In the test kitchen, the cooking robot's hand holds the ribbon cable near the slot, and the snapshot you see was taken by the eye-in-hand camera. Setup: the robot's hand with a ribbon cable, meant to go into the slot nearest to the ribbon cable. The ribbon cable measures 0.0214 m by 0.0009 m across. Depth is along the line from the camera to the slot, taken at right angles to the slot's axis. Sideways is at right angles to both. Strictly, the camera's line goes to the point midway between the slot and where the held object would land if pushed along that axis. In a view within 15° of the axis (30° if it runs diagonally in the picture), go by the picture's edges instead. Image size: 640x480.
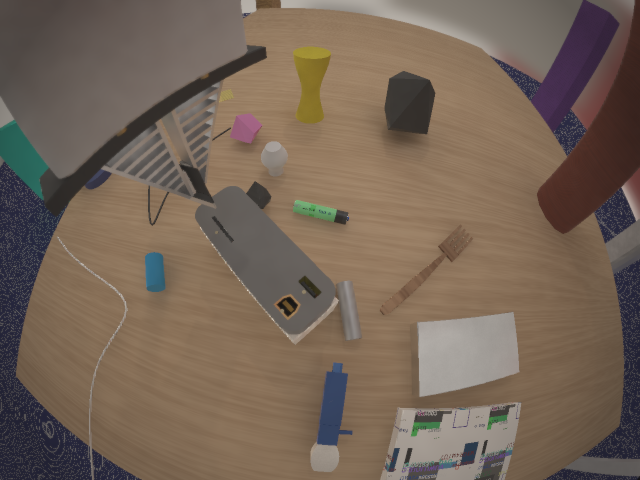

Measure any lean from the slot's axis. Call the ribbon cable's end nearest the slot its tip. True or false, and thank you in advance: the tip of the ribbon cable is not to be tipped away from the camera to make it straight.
False
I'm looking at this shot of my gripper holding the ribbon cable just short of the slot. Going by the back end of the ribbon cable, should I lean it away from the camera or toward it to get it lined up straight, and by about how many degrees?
Toward the camera, 4°
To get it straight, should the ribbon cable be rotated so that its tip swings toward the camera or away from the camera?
Away from the camera
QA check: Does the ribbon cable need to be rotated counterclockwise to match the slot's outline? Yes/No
No
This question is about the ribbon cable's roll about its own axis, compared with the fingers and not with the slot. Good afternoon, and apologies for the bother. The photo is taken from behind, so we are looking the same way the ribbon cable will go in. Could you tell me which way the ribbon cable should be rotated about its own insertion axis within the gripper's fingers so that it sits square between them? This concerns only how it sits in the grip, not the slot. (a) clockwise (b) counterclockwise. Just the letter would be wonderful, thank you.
a
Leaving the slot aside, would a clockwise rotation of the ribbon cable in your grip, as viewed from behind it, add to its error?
No
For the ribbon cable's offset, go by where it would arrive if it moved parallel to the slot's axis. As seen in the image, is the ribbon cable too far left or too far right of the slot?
Too far left
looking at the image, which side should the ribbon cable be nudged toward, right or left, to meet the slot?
right
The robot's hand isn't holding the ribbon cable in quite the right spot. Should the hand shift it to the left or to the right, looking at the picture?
It should shift it to the right.
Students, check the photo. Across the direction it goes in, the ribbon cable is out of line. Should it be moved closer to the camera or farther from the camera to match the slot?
Closer
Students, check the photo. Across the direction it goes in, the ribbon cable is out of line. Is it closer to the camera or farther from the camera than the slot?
Farther
